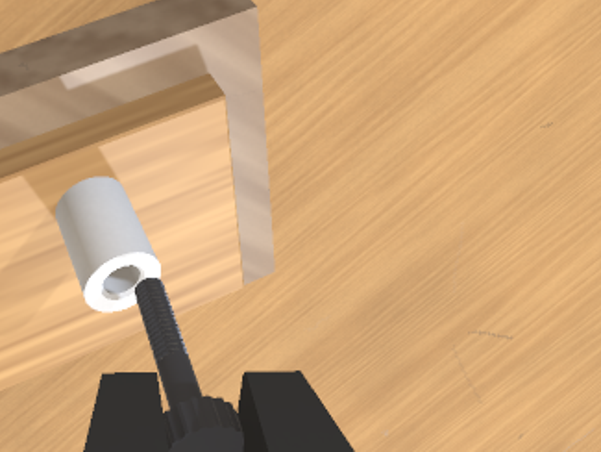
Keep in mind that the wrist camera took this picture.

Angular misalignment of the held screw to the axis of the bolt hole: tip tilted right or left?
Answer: Right

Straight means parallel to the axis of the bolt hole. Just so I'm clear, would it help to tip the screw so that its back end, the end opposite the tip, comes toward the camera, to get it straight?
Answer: No

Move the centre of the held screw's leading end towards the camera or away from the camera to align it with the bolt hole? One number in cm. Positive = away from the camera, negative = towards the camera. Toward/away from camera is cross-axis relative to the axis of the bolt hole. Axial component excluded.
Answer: 0.2

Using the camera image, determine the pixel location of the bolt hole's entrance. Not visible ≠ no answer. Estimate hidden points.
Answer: [123, 282]

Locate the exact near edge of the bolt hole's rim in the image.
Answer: [118, 271]

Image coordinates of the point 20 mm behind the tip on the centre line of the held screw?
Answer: [201, 449]

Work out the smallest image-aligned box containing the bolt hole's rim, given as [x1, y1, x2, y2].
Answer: [104, 268, 141, 297]

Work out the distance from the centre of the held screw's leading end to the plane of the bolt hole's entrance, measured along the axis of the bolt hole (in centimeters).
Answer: 0.4 cm

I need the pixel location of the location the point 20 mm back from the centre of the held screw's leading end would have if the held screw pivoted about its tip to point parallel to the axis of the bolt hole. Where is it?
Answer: [221, 451]

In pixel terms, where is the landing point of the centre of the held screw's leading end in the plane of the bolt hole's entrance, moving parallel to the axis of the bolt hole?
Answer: [138, 264]
